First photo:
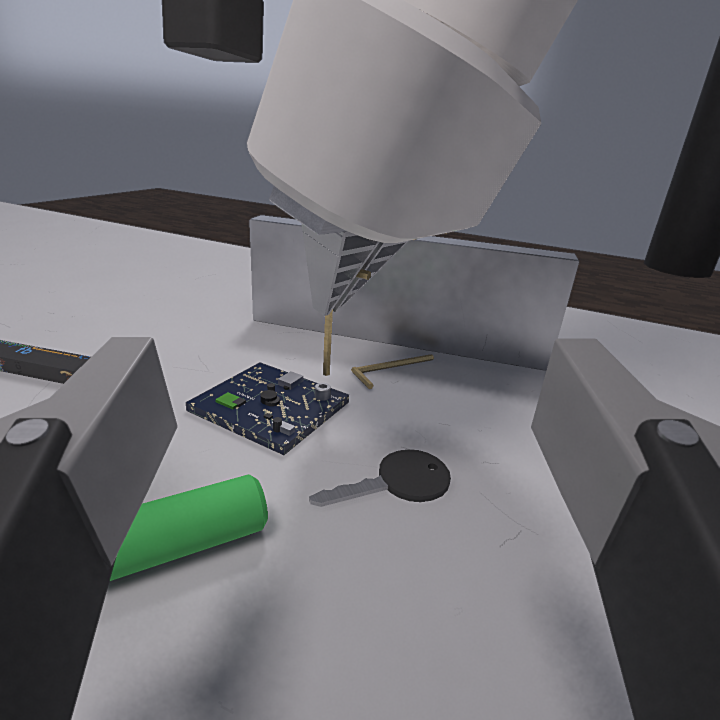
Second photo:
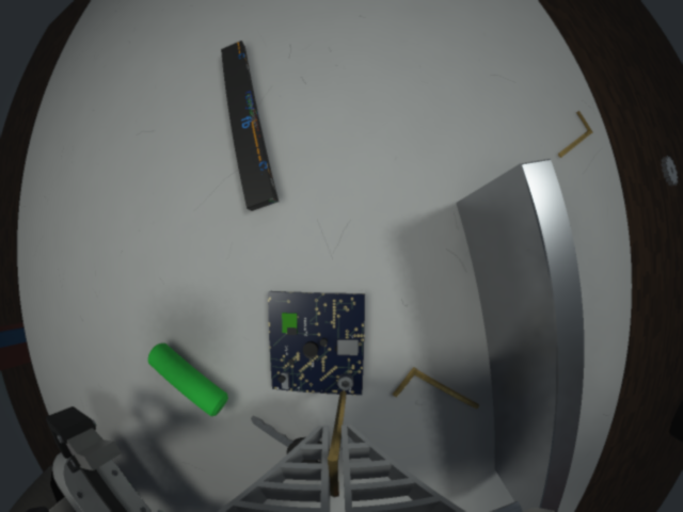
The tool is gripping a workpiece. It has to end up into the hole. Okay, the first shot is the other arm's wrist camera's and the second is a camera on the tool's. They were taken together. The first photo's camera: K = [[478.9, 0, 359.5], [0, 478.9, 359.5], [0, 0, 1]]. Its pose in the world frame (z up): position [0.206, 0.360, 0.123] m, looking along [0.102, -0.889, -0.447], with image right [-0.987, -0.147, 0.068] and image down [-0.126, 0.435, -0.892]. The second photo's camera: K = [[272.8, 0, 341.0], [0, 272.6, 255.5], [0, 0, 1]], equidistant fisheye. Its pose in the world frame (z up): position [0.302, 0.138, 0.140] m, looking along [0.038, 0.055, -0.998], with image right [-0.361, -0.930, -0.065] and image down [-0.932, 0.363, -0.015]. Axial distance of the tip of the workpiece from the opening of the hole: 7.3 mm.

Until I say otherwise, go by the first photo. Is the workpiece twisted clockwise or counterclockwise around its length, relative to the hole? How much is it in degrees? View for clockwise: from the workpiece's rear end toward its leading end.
Unclear from this view: somewhere between 27° clockwise and 10° counterclockwise. I'd look again from closer, or from another side.
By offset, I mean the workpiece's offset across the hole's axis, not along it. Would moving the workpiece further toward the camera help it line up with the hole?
No
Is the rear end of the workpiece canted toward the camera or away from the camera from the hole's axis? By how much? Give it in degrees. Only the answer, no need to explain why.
0°
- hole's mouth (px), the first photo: [323, 386]
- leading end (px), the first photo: [326, 374]
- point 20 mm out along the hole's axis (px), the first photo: [324, 347]
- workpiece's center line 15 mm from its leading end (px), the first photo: [327, 345]
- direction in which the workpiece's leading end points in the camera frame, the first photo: [-0.07, 0.89, 0.45]
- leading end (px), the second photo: [343, 393]
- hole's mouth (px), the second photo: [345, 384]
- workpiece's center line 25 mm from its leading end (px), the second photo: [339, 421]
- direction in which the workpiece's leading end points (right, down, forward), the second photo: [0.07, 0.01, 1.00]
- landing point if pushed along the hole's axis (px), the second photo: [344, 387]
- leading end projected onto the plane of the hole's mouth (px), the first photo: [325, 388]
